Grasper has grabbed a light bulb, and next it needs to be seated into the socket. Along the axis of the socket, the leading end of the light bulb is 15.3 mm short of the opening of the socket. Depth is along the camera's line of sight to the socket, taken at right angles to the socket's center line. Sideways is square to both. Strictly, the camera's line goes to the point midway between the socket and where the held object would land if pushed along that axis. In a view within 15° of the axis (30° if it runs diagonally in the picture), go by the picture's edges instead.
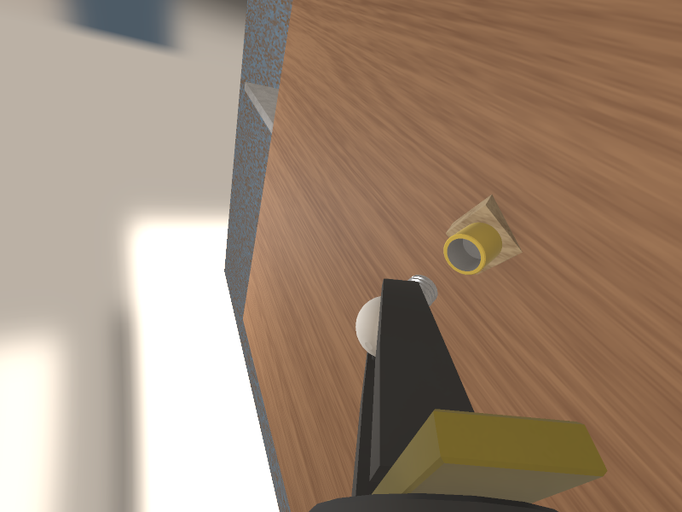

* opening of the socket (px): (463, 255)
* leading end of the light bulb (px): (423, 288)
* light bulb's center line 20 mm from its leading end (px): (398, 313)
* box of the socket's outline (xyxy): [447, 238, 480, 271]
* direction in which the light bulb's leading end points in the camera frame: [0.64, -0.43, 0.63]
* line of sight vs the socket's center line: 36°
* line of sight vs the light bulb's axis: 43°
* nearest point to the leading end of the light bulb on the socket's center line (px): (444, 269)
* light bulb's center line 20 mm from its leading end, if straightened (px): (394, 309)
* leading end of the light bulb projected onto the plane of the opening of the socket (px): (442, 273)

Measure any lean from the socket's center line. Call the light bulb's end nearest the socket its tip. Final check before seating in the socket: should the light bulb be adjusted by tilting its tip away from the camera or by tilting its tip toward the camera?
It should be adjusted by tilting its tip 2° toward the camera.

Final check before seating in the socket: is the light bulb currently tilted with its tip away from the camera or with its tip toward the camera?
It is tilted with its tip 2° away from the camera.

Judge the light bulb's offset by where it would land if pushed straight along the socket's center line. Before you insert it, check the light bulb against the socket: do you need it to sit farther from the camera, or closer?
Closer

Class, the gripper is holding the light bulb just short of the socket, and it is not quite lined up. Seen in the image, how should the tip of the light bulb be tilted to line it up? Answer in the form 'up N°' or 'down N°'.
down 6°

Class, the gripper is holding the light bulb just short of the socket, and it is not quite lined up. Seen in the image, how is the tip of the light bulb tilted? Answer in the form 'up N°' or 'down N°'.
up 6°
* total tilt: 7°
